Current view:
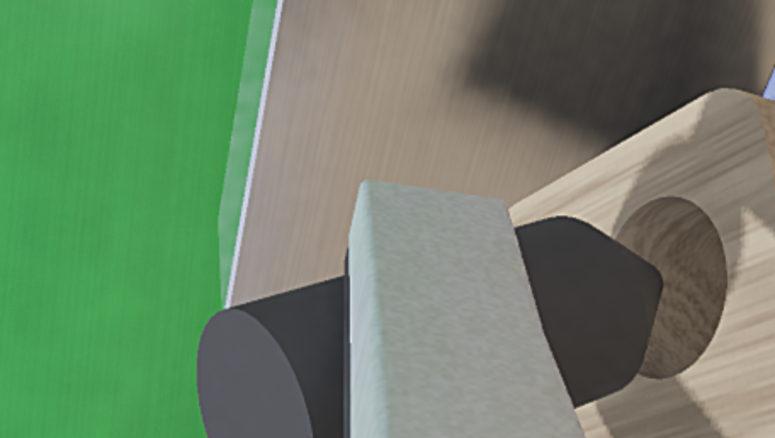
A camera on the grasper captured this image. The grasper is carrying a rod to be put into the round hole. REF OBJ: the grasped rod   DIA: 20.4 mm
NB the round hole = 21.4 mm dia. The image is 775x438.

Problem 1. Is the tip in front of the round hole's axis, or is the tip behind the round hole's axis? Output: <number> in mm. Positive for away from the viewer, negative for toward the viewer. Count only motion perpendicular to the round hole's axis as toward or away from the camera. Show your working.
Tip at [649, 280], round hole at [660, 286]
Gap along the axis ≈ 1.0 mm
Pushed straight in, it lands at [655, 281]
Its miss has a component of 5.6 px away from the viewer
Scale that way ≈ 5.79 px/mm
Offset = 5.6 / 5.79 = 1.0 mm
Final answer: 1.0
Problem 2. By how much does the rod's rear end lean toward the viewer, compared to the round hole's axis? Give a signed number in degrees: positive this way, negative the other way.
10
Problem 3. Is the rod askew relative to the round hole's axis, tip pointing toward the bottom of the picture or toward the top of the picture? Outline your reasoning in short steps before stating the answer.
Tip at [649, 280]
50 mm back along its center line: [298, 400]
If it were straight, that would be at [265, 205]
The difference has a component of 181.1 px toward the bottom of the picture
At about 10.33 px/mm, that's 181.1 / 10.33 = 17.5 mm
Its rear end leans asin(17.5 / 50) = 20° that way, so its tip points toward the top of the picture
Final answer: Up
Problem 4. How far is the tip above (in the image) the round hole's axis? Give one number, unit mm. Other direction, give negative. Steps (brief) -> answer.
Tip at [649, 280], round hole at [660, 286]
Gap along the axis ≈ 1.0 mm
Pushed straight in, it lands at [655, 281]
Its miss has a component of 3.7 px toward the top of the picture
Scale that way ≈ 8.57 px/mm
Offset = 3.7 / 8.57 = 0.4 mm
Final answer: 0.4
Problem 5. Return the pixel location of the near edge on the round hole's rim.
[725, 298]
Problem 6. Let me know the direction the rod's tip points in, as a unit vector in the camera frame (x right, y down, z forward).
[0.81, -0.14, 0.57]
